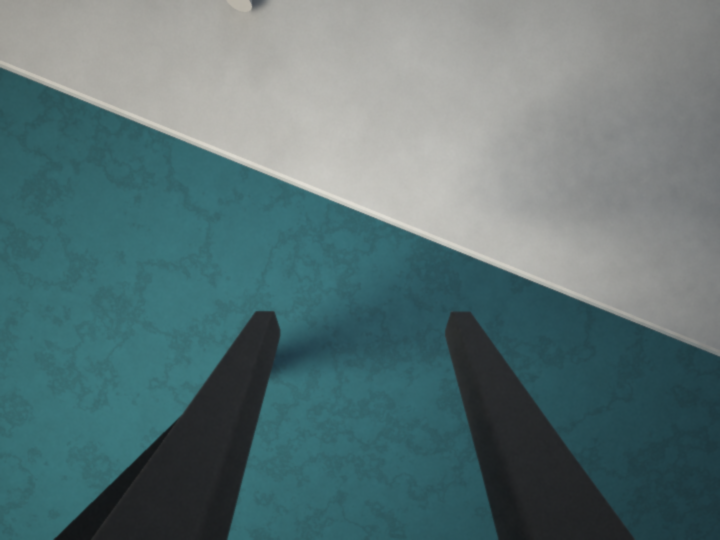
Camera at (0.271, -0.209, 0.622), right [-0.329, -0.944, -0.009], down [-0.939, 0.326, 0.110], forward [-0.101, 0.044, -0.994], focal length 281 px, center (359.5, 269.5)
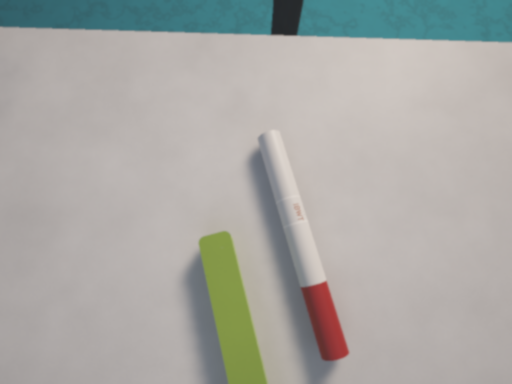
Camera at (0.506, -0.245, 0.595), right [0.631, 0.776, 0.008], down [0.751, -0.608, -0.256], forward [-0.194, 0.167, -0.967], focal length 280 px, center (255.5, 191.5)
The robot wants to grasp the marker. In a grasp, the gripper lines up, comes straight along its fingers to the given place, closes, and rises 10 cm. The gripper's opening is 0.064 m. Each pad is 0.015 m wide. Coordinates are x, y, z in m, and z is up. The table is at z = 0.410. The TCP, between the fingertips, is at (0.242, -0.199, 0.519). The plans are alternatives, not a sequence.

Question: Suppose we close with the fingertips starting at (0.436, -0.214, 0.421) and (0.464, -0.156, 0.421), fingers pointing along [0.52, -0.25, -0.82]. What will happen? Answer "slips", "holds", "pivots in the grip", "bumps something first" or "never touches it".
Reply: holds

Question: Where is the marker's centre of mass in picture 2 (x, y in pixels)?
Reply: (298, 235)

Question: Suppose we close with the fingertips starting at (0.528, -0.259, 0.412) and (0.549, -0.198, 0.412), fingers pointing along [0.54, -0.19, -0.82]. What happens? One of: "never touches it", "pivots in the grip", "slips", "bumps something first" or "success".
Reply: bumps something first

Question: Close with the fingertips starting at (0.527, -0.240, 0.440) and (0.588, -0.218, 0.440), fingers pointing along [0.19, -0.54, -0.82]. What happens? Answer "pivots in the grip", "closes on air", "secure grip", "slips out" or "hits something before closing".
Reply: closes on air

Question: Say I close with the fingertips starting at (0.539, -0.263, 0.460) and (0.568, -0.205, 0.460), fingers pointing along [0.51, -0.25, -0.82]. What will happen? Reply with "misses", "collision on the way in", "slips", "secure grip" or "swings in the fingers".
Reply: misses

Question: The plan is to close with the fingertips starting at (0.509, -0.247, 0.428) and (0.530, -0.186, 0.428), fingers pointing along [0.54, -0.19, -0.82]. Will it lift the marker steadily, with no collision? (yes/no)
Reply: no

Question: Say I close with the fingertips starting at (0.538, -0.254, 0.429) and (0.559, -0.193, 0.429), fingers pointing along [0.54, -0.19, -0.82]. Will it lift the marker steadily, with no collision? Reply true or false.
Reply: false
